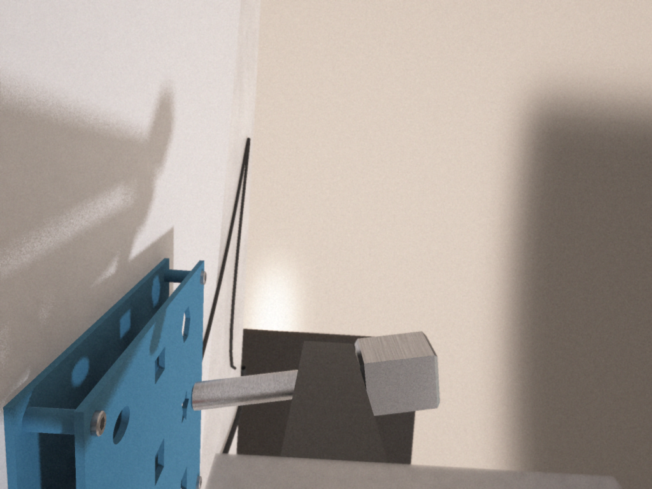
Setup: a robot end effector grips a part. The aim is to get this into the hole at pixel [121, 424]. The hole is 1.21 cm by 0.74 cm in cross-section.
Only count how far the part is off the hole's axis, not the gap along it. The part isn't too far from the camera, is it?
Yes, it is.

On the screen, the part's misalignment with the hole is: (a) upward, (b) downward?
(a) upward

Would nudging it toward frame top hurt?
Yes

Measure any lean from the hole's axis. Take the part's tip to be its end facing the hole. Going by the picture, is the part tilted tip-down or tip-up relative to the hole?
tip-down

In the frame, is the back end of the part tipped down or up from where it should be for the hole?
up

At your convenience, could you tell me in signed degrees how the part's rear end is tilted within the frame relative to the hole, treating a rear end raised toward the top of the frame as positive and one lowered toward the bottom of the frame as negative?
+10°
